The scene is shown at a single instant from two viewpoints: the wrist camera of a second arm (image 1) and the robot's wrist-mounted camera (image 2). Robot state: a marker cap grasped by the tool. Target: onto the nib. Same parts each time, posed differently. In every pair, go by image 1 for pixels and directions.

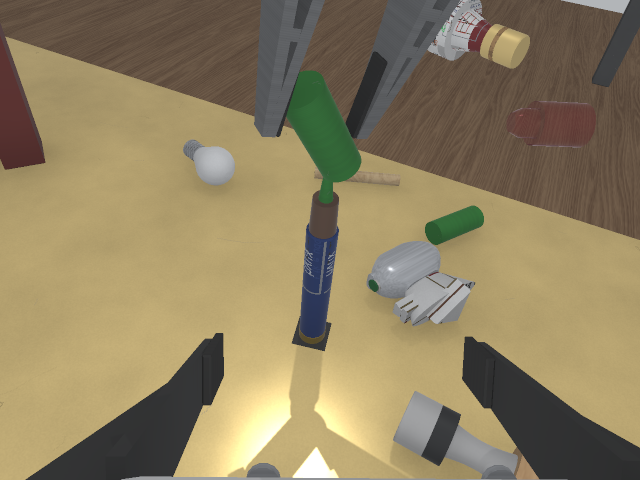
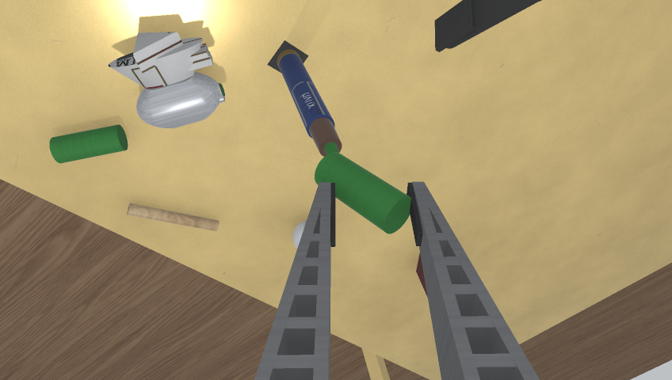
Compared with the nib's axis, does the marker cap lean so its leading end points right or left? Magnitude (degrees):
24° right
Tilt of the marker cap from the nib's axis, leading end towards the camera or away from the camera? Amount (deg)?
14° away
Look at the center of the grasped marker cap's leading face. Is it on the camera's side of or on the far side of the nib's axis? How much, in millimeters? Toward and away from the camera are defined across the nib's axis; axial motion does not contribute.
2.2 mm to the far side
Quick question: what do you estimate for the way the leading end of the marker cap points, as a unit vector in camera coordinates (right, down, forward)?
[0.36, 0.48, 0.80]

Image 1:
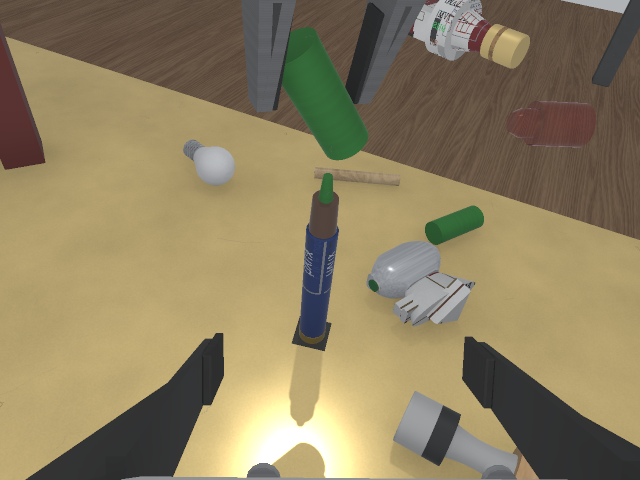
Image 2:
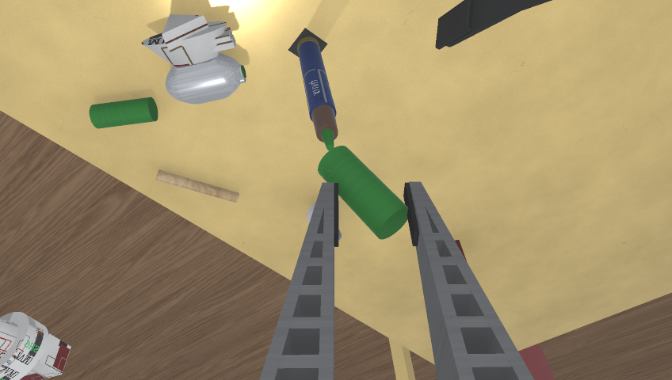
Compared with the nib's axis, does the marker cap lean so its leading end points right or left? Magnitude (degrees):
29° right
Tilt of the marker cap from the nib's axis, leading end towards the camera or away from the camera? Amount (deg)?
7° away
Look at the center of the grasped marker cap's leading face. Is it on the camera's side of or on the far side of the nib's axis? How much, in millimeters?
5.2 mm to the camera's side
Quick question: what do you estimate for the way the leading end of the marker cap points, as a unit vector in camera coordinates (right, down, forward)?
[0.44, 0.56, 0.70]

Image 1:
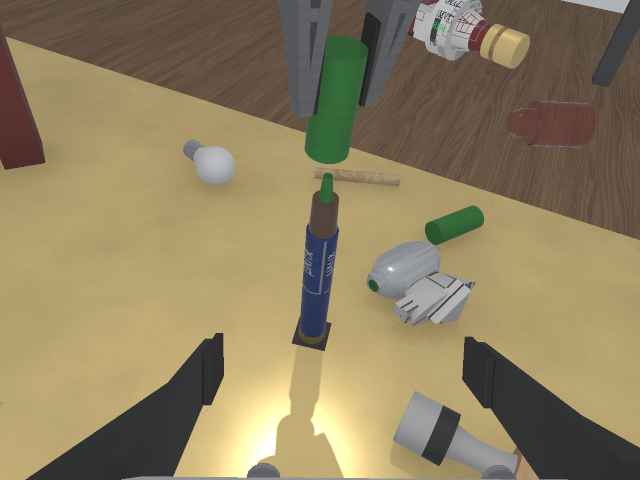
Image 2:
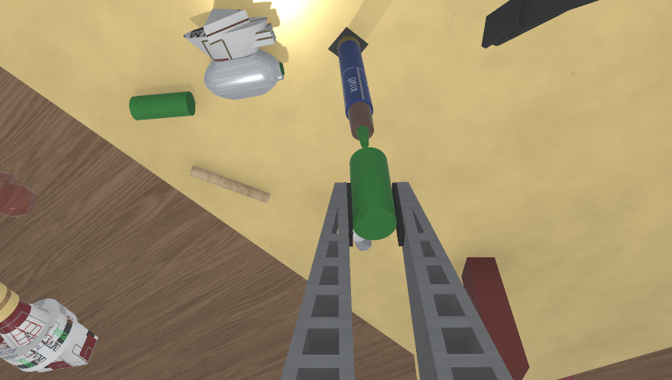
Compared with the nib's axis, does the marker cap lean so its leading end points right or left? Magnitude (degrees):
3° left
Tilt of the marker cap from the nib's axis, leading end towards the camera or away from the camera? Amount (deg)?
0°
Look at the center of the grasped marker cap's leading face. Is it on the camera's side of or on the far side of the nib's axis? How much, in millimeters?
1.4 mm to the far side
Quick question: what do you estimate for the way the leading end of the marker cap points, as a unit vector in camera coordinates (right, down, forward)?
[-0.11, 0.68, 0.73]

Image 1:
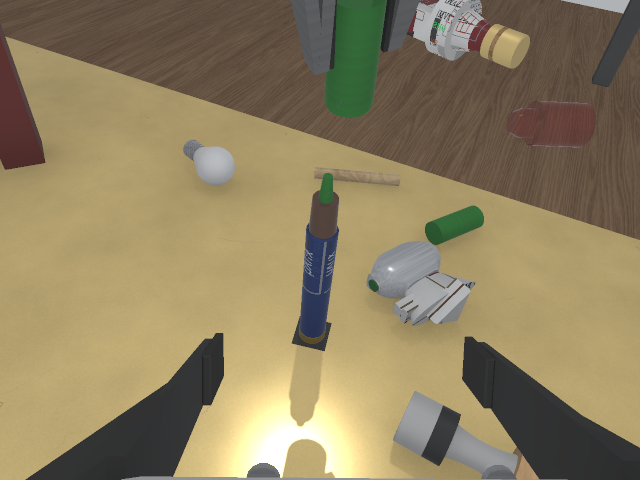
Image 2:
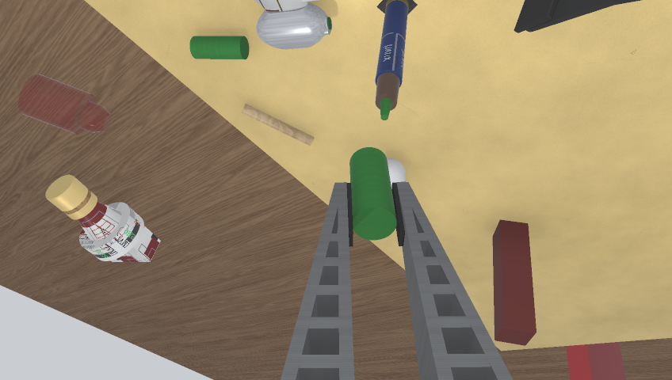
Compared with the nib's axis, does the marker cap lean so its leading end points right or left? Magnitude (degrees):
2° right
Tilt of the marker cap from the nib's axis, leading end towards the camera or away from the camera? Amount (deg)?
13° away
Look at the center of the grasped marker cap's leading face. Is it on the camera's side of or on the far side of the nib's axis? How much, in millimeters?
1.7 mm to the far side
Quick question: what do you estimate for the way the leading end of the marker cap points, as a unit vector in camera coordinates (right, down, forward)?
[-0.01, 0.50, 0.87]

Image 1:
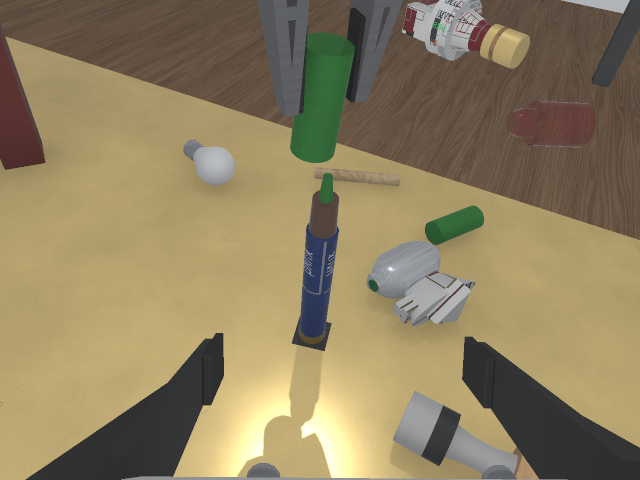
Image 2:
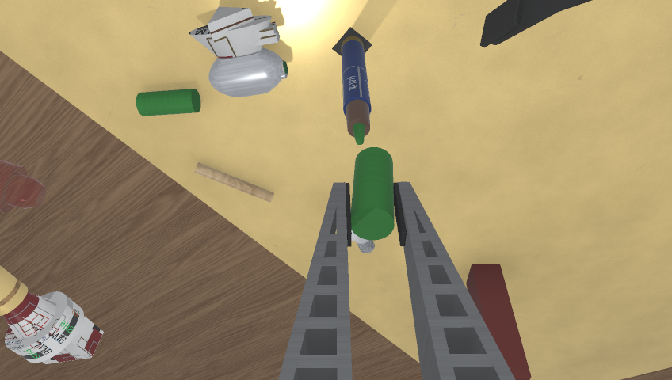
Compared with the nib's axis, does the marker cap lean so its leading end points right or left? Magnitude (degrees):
4° left
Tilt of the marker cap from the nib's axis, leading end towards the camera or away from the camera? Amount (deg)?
3° towards
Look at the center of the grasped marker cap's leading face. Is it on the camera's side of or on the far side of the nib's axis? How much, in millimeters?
0.3 mm to the far side
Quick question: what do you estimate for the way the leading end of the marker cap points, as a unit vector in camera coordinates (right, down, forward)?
[-0.14, 0.70, 0.70]

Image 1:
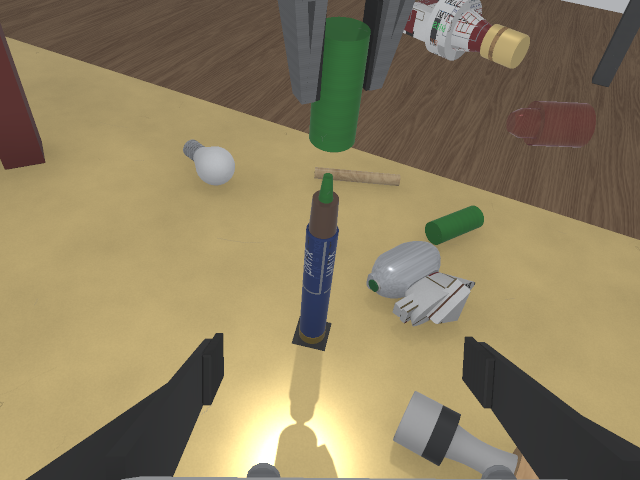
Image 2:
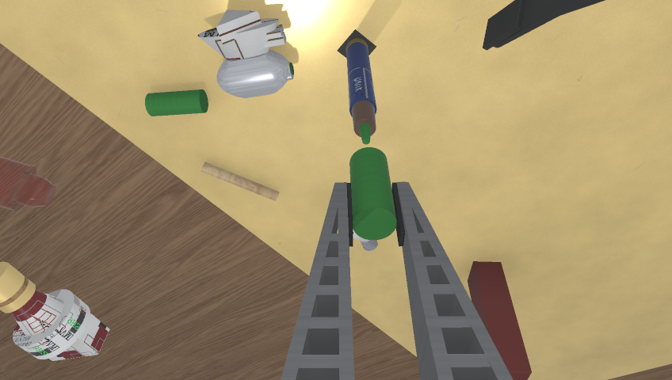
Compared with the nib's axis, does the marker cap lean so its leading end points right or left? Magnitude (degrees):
0°
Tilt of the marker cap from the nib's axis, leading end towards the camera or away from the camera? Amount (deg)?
0°
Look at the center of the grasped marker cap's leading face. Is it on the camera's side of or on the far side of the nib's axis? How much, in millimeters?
0.0 mm
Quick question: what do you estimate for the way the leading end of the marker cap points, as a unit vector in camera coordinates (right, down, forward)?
[-0.07, 0.67, 0.73]
